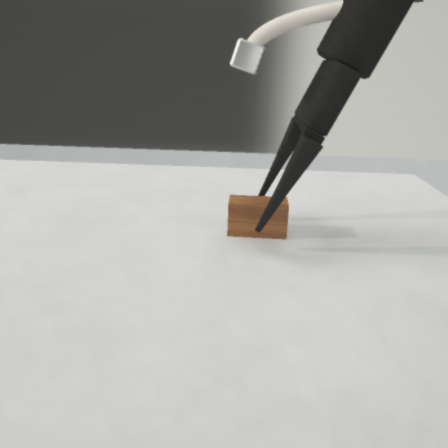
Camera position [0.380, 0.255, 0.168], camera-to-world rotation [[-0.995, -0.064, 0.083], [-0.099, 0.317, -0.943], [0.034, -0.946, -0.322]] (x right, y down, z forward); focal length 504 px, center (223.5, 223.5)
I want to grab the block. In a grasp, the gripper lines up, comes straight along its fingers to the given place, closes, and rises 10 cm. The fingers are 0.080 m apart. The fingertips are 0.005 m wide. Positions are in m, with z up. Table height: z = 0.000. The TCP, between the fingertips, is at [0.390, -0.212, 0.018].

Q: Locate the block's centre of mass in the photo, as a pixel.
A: [257, 216]
